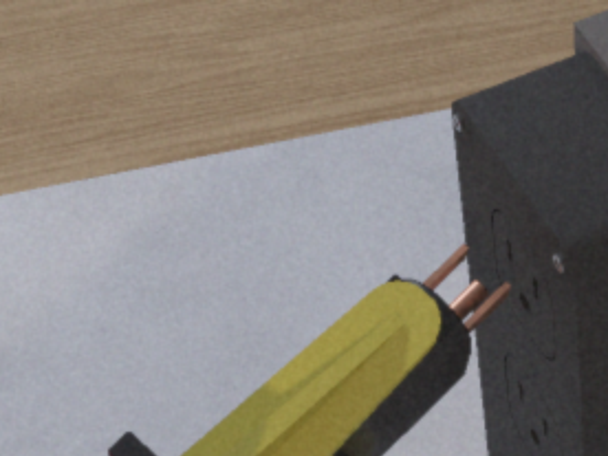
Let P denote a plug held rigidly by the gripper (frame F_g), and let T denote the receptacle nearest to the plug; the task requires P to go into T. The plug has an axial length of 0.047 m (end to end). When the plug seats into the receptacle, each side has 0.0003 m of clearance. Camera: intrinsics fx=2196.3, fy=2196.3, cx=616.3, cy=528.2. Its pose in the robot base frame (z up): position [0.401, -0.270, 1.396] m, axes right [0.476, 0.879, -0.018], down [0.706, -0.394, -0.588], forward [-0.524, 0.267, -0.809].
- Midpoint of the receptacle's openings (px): (523, 285)
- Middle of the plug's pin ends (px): (484, 277)
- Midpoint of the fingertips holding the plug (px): (417, 333)
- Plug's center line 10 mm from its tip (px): (454, 307)
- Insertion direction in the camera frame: [0.88, -0.39, 0.27]
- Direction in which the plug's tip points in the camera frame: [0.66, -0.69, 0.30]
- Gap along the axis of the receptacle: 6.8 mm
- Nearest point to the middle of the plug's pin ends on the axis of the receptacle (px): (496, 296)
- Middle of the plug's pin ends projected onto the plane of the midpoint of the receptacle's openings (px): (511, 266)
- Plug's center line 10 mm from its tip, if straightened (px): (444, 294)
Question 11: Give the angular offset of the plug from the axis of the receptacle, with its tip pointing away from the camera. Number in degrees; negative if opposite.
+6
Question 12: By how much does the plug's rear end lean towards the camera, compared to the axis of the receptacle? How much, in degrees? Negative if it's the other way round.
+6
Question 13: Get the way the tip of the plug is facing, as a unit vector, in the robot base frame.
[-0.33, 0.93, 0.15]
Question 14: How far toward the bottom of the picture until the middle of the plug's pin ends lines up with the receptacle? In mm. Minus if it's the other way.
+4.9
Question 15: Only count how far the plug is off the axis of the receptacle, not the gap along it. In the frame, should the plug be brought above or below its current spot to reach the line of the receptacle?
Below
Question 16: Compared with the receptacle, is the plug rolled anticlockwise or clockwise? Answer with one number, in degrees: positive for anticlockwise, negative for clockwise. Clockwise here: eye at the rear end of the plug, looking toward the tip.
-23
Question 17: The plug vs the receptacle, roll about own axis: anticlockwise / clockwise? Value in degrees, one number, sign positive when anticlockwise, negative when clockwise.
-23
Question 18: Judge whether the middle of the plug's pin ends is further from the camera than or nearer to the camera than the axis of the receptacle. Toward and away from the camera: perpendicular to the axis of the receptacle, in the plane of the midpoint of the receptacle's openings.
Further
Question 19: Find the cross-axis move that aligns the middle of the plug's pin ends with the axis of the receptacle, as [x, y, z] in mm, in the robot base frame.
[5.9, 0.0, -0.6]
